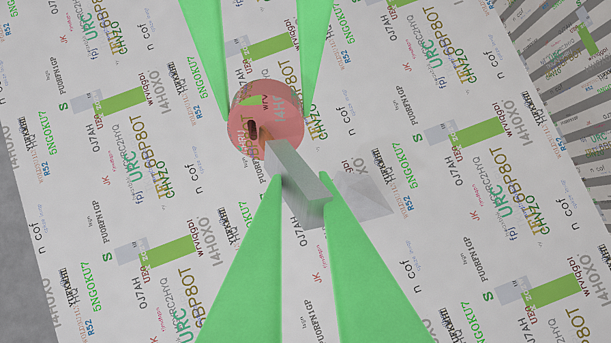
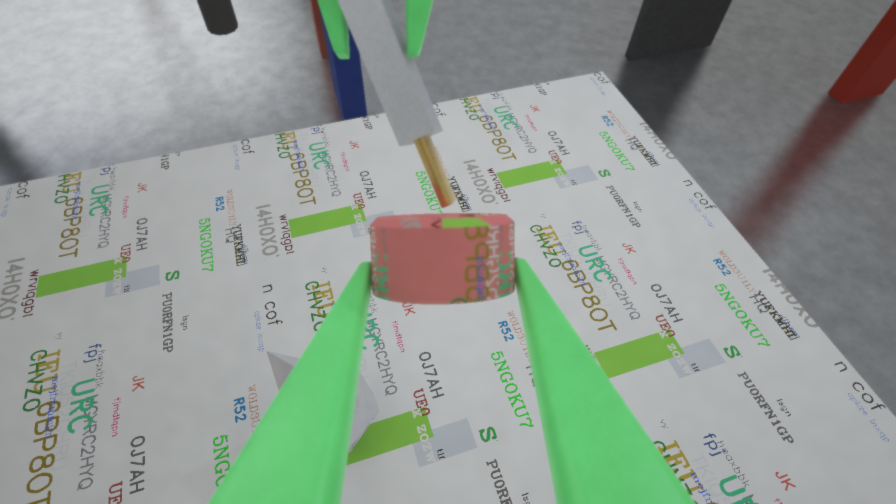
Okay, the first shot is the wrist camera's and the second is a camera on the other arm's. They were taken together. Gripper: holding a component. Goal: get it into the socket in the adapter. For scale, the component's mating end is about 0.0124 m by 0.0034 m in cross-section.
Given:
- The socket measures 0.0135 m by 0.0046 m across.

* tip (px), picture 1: (261, 135)
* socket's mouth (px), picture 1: (252, 130)
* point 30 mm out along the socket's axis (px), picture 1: (248, 163)
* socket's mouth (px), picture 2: (466, 215)
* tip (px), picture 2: (449, 203)
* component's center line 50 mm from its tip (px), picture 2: (381, 41)
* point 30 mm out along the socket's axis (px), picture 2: (464, 112)
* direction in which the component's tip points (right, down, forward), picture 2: [0.38, 0.91, 0.16]
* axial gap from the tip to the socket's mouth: 3.5 mm
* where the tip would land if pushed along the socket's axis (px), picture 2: (449, 215)
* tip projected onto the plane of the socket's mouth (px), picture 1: (261, 131)
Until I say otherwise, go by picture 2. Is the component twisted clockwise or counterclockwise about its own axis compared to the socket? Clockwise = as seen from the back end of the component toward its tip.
clockwise
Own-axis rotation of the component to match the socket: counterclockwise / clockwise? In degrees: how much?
counterclockwise, 11°
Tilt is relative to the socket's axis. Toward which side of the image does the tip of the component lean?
Right
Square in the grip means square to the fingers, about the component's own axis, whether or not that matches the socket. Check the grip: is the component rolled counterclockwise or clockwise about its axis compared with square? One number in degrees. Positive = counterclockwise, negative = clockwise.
-10
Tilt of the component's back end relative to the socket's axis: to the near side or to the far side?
near side
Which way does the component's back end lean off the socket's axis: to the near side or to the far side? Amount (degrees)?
near side, 4°
